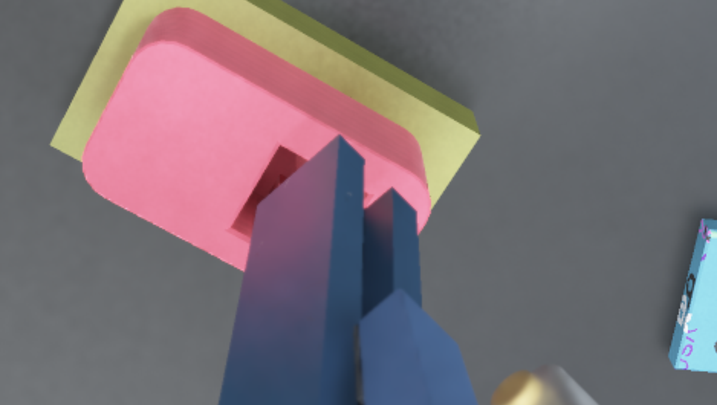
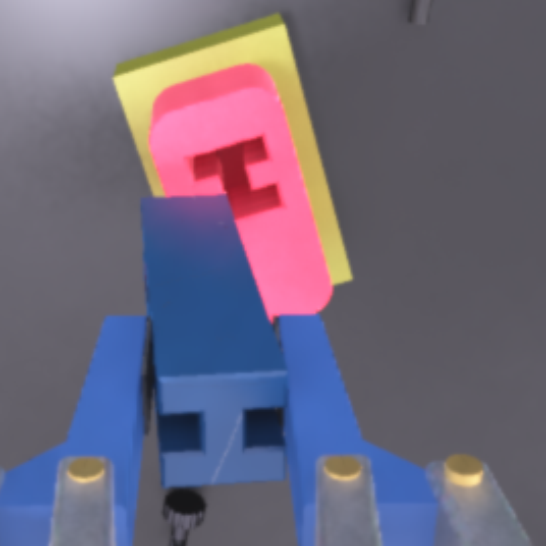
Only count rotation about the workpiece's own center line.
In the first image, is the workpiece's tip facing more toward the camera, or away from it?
Away
